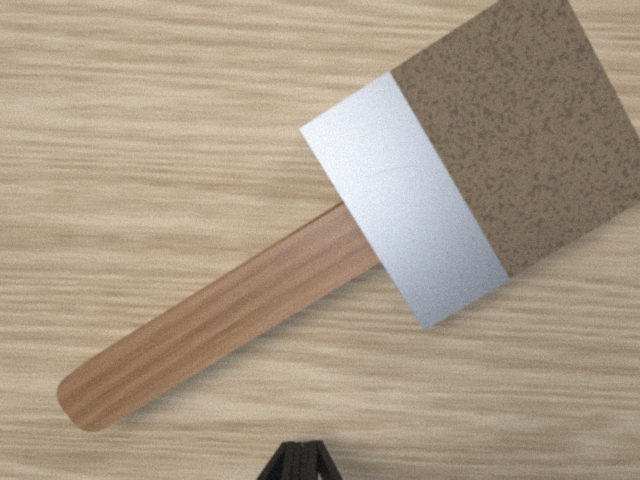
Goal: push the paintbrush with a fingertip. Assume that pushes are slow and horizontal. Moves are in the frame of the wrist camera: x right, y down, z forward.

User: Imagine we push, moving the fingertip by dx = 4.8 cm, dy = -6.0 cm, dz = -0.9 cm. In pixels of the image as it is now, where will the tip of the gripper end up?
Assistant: (480, 244)

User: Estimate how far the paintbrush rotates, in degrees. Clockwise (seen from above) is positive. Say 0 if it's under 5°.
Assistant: -20
